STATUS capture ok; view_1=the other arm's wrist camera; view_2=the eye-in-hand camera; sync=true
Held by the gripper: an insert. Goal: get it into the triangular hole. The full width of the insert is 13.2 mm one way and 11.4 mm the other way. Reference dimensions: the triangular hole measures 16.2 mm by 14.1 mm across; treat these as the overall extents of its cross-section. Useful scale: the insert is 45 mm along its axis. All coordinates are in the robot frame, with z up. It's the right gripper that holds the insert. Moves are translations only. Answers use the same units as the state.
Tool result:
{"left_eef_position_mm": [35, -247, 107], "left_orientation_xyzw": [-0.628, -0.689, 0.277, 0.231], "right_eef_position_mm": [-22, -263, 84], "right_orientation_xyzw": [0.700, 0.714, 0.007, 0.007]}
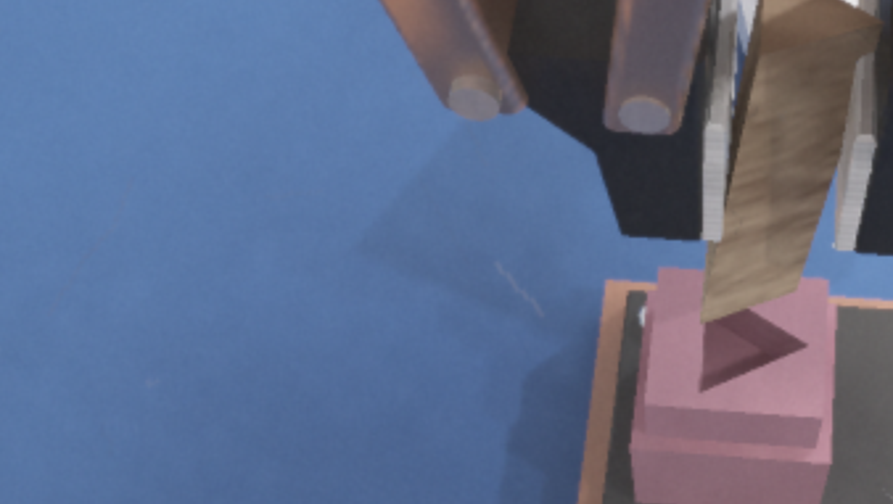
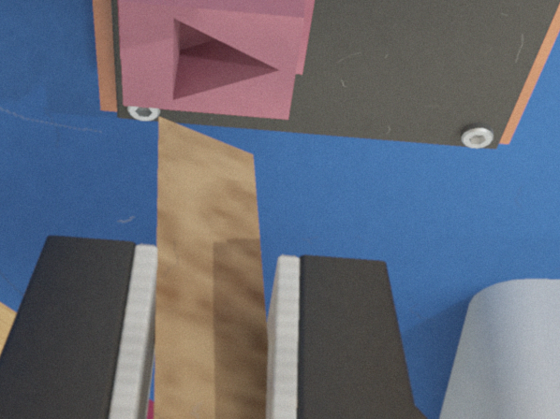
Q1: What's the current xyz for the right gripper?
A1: [-22, -263, 84]

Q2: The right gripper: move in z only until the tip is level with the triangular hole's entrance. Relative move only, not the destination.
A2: [0, 0, -15]
